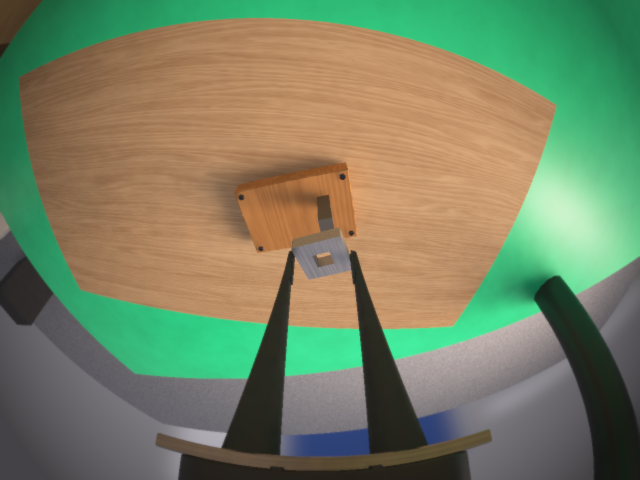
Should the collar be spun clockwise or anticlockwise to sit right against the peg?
clockwise
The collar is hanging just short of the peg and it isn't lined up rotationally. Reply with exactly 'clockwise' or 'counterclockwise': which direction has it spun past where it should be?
counterclockwise
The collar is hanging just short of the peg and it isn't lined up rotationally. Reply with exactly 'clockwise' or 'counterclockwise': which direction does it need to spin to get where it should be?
clockwise
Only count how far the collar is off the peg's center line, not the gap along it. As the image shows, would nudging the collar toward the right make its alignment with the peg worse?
No
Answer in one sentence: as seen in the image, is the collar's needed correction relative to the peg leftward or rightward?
Its needed correction is rightward.
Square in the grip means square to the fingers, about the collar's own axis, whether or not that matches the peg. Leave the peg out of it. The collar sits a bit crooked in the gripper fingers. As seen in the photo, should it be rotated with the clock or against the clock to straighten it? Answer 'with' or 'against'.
with
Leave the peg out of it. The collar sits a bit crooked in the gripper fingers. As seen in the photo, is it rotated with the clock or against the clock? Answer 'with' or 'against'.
against
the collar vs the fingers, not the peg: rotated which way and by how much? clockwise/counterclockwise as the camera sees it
counterclockwise, 19°
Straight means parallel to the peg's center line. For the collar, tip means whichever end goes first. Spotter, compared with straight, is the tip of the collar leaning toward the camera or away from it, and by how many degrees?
Toward the camera, 7°
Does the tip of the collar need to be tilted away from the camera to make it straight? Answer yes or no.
yes
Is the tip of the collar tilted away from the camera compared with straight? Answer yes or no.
no
